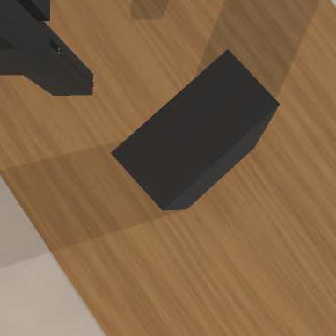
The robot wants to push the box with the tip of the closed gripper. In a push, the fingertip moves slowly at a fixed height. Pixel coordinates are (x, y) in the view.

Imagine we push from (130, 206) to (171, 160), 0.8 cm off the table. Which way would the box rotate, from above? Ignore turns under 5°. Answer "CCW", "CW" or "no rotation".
CW
